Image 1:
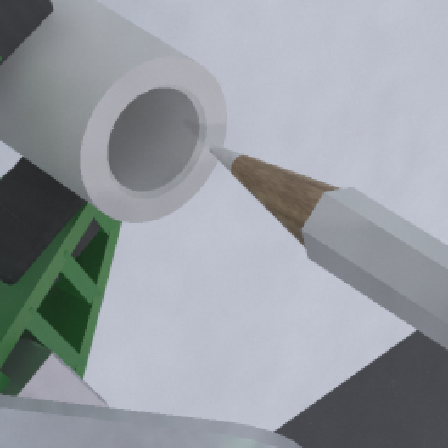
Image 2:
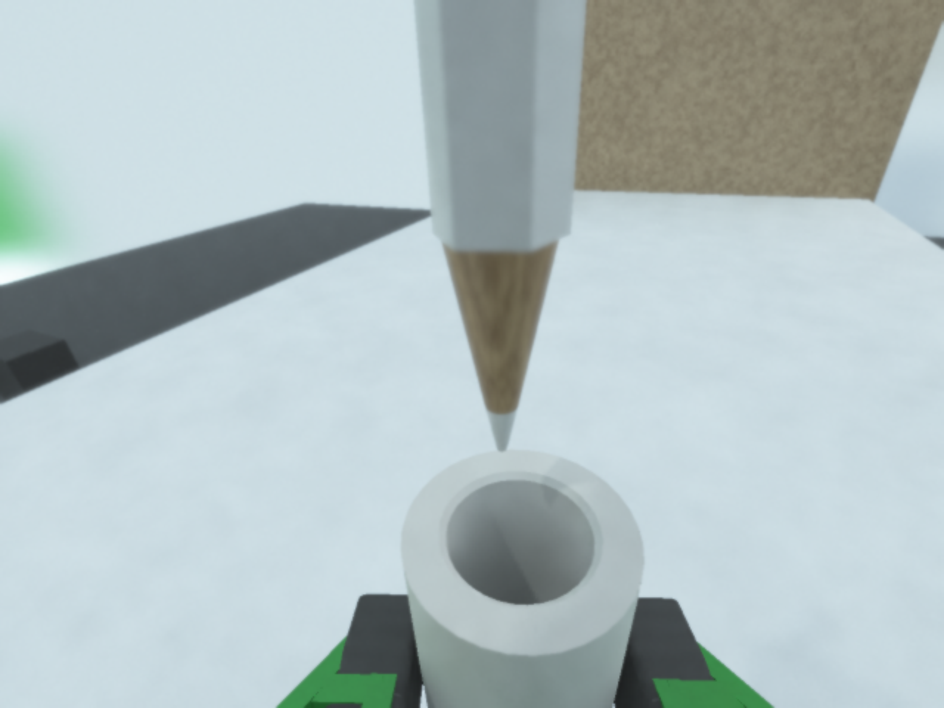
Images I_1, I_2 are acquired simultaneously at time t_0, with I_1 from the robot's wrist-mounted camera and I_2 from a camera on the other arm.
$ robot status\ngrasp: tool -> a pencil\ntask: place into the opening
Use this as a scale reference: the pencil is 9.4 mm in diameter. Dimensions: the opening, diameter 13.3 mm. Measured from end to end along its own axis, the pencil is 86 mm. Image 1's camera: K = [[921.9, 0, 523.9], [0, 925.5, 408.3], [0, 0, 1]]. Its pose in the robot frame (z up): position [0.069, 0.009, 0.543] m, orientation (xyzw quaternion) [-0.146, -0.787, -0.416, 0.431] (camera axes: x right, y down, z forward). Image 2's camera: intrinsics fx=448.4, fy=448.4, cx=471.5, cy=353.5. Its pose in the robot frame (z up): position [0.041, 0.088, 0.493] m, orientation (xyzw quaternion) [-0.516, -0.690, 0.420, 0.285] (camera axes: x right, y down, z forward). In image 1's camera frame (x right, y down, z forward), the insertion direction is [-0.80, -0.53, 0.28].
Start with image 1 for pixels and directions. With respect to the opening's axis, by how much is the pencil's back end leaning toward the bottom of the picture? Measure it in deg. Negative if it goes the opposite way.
-0.3
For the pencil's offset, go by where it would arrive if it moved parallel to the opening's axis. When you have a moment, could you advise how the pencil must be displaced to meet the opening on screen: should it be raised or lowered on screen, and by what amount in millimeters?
Lowered, 3.0 mm
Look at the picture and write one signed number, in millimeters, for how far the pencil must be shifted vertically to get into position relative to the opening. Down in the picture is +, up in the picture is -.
+3.0 mm
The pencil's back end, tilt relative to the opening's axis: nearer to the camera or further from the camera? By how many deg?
0.0°
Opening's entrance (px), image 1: (158, 143)
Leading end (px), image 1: (211, 147)
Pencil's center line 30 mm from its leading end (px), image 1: (407, 271)
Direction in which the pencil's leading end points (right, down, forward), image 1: [-0.80, -0.53, 0.28]
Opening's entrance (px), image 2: (519, 528)
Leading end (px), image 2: (501, 448)
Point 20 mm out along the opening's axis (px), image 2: (523, 328)
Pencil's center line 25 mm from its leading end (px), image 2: (498, 129)
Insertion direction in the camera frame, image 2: [0.04, 0.87, 0.49]
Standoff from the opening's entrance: 7.1 mm
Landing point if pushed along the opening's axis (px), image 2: (502, 505)
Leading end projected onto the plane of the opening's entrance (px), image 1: (170, 120)
